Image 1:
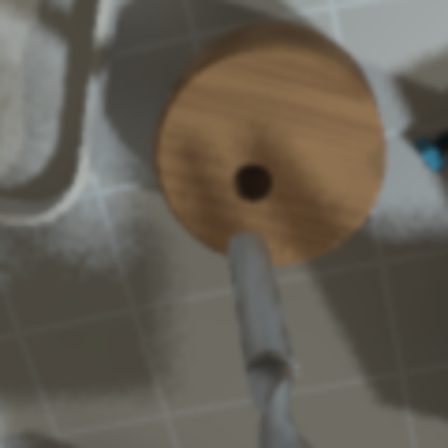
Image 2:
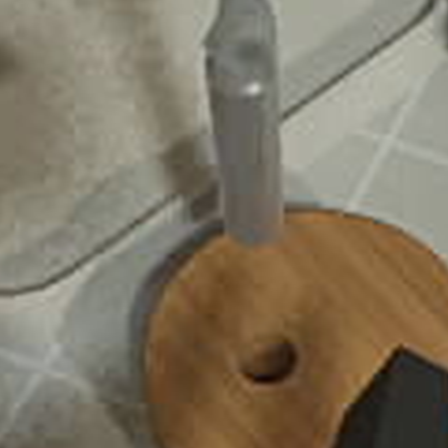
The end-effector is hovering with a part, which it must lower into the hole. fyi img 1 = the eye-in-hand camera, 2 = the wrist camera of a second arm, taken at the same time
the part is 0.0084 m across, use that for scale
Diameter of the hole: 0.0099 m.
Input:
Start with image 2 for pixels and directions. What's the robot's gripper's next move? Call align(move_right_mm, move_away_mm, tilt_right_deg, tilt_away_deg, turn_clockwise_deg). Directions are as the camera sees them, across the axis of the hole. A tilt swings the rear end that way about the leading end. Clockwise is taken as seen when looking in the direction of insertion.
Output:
align(-0.7, 1.1, -2, 10, 0)
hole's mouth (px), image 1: x=252, y=182
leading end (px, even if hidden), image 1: x=248, y=248
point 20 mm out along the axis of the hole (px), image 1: x=247, y=211
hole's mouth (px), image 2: x=267, y=357
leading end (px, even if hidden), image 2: x=253, y=222
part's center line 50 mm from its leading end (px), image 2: x=239, y=36
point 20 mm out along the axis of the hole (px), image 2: x=258, y=293
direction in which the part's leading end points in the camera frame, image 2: [-0.09, 0.41, 0.91]
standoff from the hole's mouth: 40.9 mm
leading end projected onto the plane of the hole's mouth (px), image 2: x=272, y=363
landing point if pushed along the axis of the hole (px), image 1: x=257, y=184

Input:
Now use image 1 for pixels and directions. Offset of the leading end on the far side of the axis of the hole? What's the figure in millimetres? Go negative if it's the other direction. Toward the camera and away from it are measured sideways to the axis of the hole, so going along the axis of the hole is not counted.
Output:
+0.1

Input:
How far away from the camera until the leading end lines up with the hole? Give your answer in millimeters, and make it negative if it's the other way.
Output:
-0.1

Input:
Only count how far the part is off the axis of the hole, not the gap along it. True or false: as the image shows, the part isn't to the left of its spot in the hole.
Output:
True

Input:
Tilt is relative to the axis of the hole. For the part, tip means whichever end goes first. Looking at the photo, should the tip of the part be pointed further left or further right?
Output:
It should be pointed further right.
